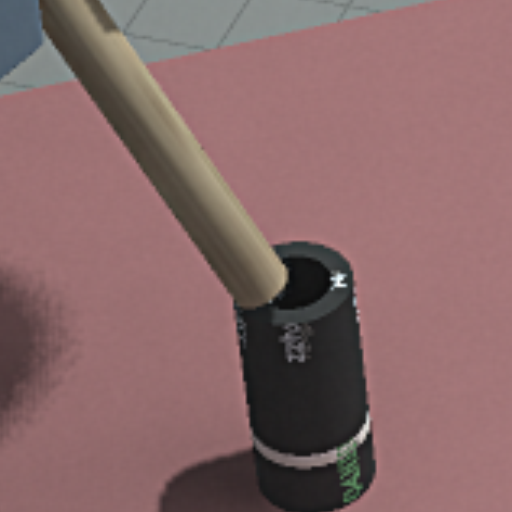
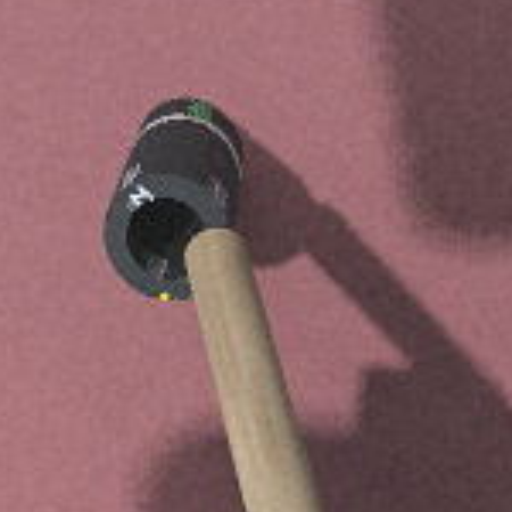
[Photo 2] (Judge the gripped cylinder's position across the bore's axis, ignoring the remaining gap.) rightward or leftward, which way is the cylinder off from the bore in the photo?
rightward
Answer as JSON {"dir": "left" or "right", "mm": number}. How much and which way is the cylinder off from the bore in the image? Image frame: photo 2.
{"dir": "right", "mm": 4.3}
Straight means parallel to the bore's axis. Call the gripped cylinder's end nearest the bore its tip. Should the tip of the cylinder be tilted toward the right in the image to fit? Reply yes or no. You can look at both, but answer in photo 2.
yes
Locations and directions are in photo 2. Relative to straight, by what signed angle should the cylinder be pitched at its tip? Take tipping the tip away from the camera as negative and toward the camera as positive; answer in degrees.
-14°
